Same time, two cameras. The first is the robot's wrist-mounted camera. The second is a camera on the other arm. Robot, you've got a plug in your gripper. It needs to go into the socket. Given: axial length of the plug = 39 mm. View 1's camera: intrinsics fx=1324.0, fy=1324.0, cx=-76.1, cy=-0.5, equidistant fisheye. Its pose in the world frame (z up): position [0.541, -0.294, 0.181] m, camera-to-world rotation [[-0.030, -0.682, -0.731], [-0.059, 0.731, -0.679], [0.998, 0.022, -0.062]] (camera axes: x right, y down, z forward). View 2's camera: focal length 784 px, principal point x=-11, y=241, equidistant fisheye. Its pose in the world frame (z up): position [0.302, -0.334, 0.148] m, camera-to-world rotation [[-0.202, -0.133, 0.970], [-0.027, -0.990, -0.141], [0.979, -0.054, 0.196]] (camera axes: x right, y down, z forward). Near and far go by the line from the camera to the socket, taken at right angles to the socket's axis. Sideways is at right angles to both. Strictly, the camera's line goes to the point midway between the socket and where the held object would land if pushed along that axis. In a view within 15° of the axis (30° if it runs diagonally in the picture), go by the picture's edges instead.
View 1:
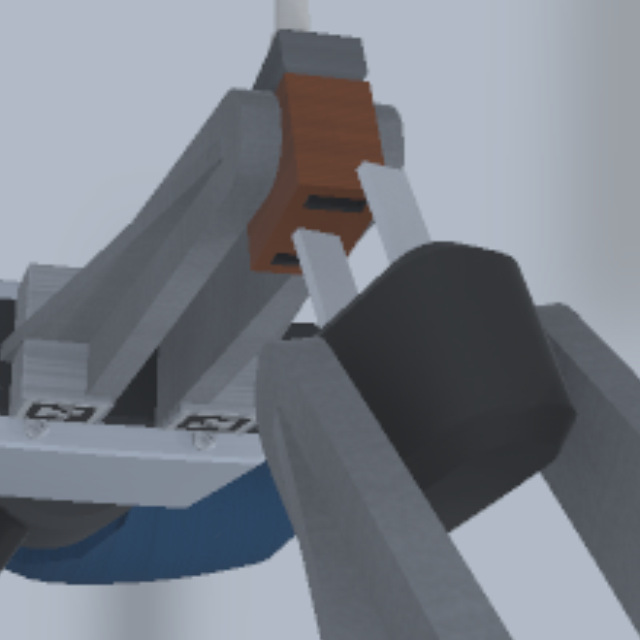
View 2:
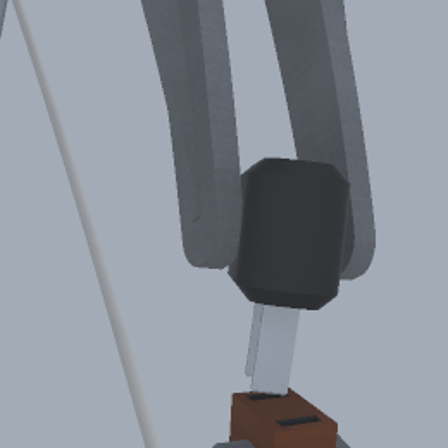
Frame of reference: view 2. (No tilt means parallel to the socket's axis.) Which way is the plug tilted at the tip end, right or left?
Left
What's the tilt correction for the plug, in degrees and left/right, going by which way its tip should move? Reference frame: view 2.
6° right
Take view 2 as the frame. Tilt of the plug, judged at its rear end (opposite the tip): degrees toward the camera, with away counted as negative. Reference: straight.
-7°
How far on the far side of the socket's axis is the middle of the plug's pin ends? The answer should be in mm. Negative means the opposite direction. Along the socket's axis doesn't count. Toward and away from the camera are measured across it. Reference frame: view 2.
8
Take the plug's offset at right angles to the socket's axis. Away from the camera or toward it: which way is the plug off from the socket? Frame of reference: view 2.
away
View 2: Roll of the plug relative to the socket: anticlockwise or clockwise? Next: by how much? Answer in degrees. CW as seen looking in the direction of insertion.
18 degrees clockwise
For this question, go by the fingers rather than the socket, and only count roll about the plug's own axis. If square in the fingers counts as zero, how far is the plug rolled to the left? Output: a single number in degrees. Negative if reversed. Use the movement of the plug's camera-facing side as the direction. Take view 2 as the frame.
24
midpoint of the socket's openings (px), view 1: x=318, y=233
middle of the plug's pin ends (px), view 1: x=346, y=201
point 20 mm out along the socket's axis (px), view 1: x=334, y=381
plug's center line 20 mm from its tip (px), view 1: x=395, y=348
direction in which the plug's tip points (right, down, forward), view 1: [-0.08, -0.69, 0.72]
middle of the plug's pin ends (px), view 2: x=264, y=385
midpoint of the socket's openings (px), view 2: x=282, y=408
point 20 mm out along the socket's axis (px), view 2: x=288, y=292
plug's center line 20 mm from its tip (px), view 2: x=280, y=274
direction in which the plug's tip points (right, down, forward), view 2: [-0.10, 0.99, 0.06]
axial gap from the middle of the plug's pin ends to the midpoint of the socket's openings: 1 mm
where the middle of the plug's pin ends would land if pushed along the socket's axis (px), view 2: x=264, y=391
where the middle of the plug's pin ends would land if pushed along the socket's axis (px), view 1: x=345, y=192
